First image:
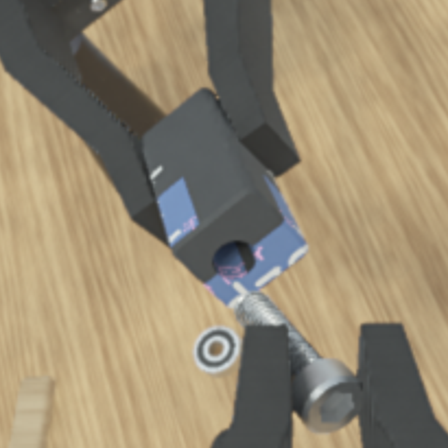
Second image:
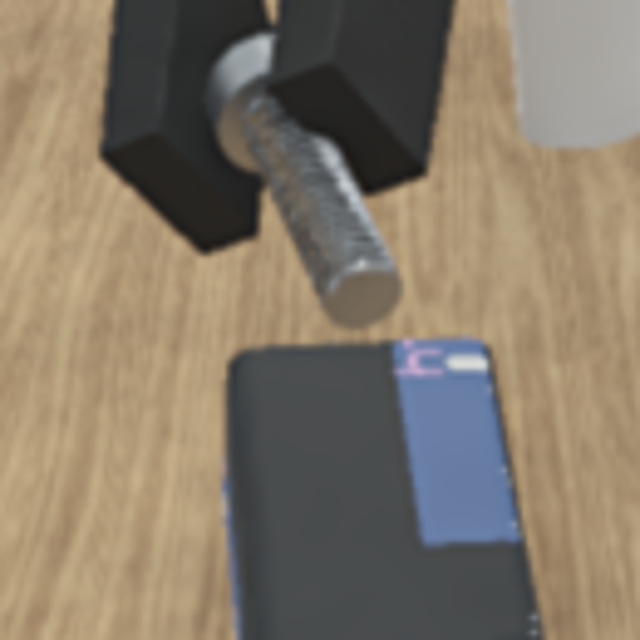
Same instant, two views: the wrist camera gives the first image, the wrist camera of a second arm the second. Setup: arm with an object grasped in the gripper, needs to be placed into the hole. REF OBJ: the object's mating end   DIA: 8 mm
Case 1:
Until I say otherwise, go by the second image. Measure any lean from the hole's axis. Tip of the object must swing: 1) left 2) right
1
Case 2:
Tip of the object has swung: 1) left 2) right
2
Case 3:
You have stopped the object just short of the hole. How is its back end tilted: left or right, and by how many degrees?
Left, 12.1°
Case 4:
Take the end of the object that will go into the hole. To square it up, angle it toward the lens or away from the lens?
Away from the lens
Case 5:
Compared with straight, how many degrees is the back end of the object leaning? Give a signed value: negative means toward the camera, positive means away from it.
+5.1°
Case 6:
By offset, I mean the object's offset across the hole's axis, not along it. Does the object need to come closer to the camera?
Yes.
